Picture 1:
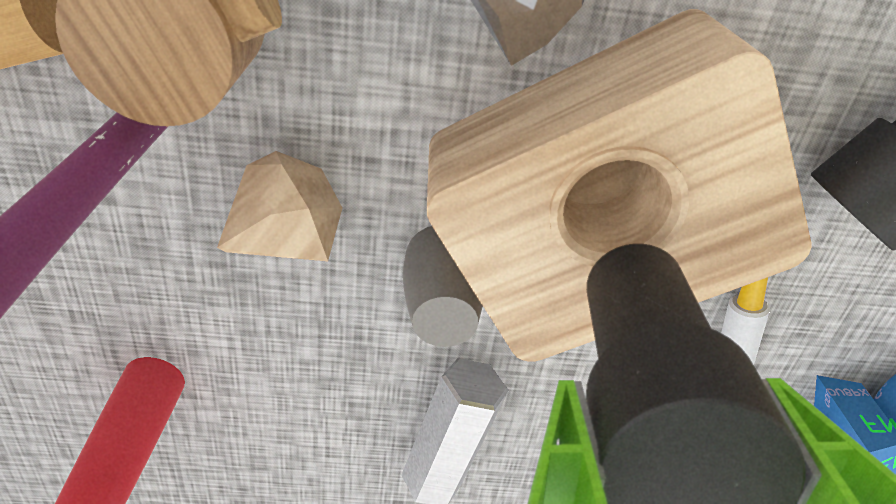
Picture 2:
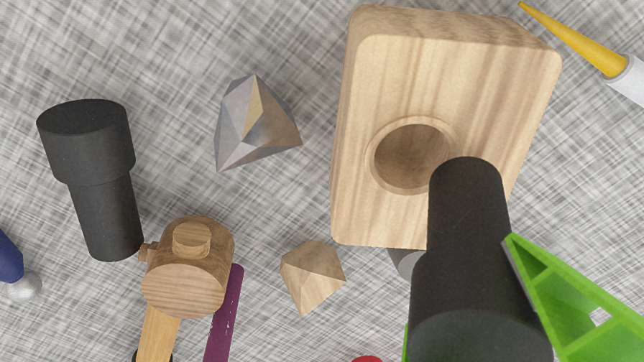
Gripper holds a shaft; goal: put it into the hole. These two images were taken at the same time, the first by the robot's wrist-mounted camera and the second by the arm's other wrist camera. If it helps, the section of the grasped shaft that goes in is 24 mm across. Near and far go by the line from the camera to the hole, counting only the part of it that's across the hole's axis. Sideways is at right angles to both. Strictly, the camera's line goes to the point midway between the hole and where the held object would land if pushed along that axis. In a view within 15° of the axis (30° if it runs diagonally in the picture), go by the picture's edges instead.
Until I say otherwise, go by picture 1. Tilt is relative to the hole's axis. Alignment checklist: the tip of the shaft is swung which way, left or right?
right

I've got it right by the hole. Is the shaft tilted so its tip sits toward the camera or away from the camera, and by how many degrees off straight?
Tip away from the camera, 13°

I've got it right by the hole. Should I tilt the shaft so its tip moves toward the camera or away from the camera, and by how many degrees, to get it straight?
Tip toward the camera, 13°

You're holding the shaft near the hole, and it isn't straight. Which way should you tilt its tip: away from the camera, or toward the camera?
toward

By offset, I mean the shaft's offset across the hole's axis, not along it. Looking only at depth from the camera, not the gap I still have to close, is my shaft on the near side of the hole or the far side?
It's on the far side.
